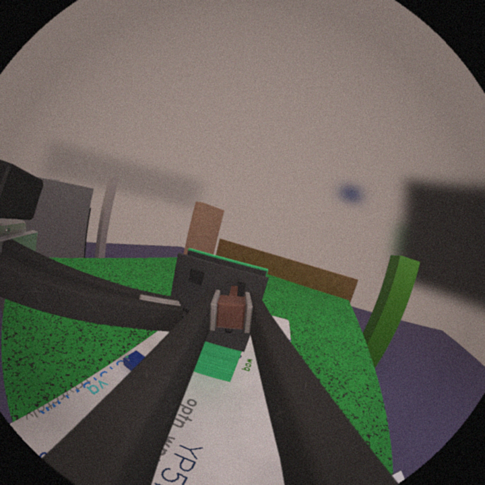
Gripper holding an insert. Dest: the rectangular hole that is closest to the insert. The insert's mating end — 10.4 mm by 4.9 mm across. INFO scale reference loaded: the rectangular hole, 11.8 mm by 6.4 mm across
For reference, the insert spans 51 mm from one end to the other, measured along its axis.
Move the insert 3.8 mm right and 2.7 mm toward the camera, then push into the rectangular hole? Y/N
No. Tilt the insert's rear end 3° left and 5° away from the camera, pivoting on its tip. Roll it 10° clockwise, as seen from its rear end. Then make that move, and slide it straight in.
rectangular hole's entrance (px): (240, 289)
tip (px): (234, 292)
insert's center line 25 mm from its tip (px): (232, 301)
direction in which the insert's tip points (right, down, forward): [0.03, 0.01, 1.00]
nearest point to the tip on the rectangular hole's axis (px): (239, 290)
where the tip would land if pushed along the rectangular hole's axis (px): (234, 291)
